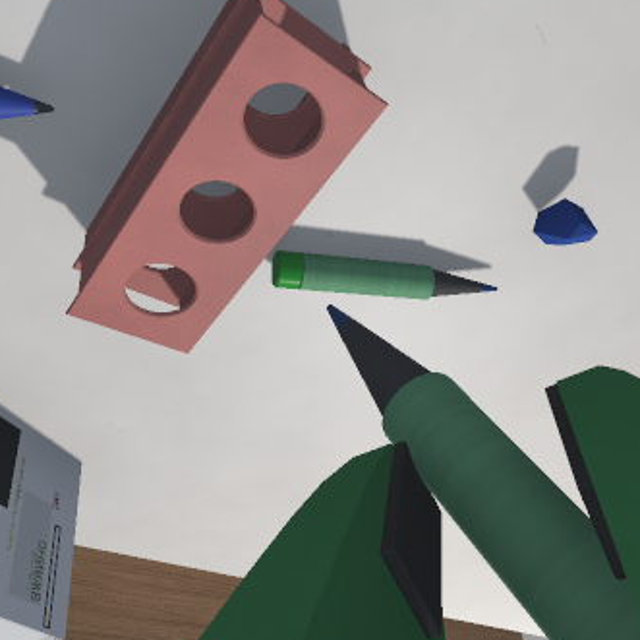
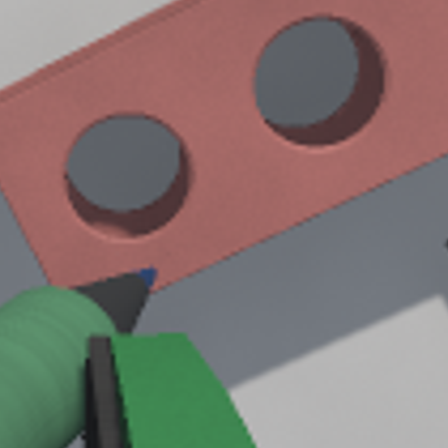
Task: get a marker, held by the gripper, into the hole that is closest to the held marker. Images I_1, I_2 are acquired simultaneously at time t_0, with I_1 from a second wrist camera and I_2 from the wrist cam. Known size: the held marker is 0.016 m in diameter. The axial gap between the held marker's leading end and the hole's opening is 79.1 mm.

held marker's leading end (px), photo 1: [329, 307]
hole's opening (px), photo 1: [283, 121]
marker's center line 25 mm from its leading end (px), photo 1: [385, 370]
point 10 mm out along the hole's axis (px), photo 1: [287, 139]
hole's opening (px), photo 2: [127, 178]
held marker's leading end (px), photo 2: [151, 273]
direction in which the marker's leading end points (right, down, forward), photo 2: [0.42, -0.24, 0.87]
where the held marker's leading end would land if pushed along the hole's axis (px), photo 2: [128, 167]
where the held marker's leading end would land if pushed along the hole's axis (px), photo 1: [287, 127]

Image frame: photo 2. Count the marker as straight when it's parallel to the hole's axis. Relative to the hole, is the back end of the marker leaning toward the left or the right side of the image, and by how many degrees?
Toward the left side, 19 degrees

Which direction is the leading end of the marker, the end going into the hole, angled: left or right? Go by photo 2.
right

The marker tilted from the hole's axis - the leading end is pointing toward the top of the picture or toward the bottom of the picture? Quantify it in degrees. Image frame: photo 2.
1° up

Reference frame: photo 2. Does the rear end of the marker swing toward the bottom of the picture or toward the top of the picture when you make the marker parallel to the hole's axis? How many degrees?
1° up

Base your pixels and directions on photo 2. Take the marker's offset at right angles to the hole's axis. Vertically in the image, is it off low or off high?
High

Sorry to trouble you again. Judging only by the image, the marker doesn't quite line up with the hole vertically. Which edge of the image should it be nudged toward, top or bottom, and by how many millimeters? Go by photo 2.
Bottom, 2.1 mm

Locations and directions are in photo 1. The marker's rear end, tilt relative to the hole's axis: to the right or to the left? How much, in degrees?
18° right
